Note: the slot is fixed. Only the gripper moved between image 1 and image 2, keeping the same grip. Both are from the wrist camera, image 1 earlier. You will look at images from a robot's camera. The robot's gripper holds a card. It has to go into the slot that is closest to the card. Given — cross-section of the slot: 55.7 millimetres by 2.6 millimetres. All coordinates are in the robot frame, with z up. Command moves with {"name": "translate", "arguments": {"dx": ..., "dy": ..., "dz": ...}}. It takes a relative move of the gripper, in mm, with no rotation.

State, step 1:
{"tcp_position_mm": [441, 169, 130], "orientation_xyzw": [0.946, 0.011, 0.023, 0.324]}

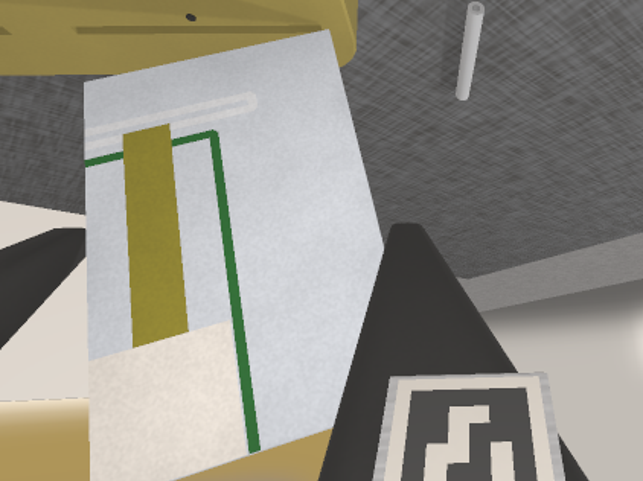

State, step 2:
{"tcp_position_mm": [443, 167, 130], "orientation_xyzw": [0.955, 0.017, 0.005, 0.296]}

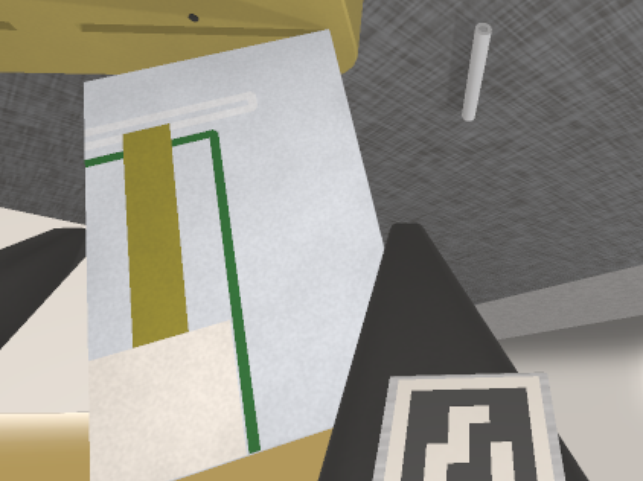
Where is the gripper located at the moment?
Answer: [443, 167, 130]
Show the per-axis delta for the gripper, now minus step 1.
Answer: [2, -2, 0]
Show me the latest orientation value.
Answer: [0.955, 0.017, 0.005, 0.296]
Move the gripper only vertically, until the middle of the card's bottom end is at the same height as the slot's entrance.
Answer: {"name": "translate", "arguments": {"dx": 0, "dy": 0, "dz": -8}}
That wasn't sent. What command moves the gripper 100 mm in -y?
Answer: {"name": "translate", "arguments": {"dx": 0, "dy": -100, "dz": 0}}
